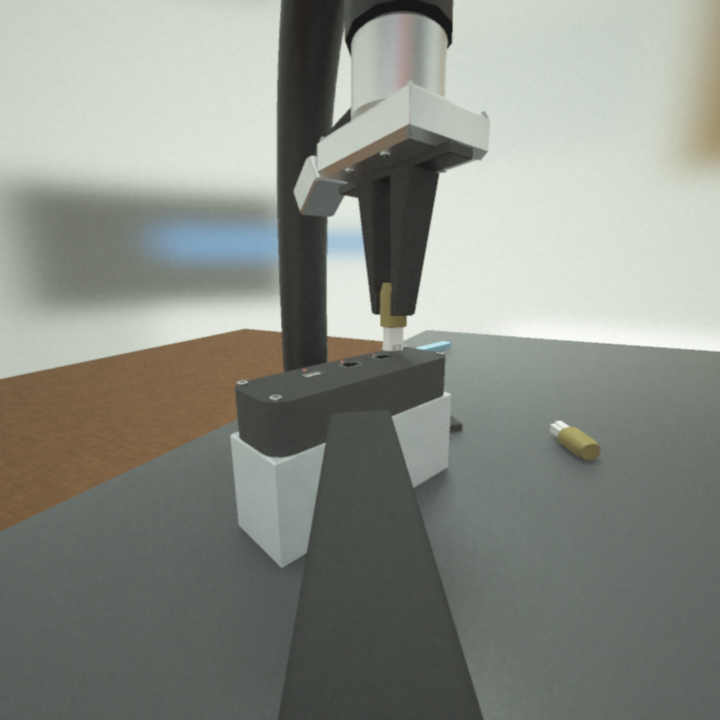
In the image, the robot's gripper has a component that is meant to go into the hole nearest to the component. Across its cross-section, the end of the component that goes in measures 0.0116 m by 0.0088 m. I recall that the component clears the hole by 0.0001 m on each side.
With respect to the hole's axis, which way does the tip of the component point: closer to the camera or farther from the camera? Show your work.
If it were straight, the component would be seen about 78° from end-on
It's seen about 82° from end-on
Its upper end leans 82 - 78 = 4° farther from the camera, so its tip points closer to the camera
So: closer
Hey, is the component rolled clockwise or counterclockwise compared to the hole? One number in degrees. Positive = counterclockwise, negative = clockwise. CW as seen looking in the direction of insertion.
-8
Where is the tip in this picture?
(392, 350)
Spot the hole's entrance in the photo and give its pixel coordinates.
(383, 356)
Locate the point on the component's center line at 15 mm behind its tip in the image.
(393, 326)
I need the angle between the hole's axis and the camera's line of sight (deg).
76
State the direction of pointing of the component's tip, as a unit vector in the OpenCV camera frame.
[-0.01, 0.99, 0.16]
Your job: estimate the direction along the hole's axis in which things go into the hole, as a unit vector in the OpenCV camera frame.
[0.01, 0.97, 0.24]
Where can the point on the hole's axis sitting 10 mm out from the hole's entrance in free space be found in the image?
(383, 341)
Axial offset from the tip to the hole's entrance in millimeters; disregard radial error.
3.0 mm
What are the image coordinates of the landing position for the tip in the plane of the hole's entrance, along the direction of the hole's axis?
(392, 354)
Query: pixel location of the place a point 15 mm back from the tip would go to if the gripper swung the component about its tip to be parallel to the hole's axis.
(393, 327)
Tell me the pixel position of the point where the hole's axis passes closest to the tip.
(383, 352)
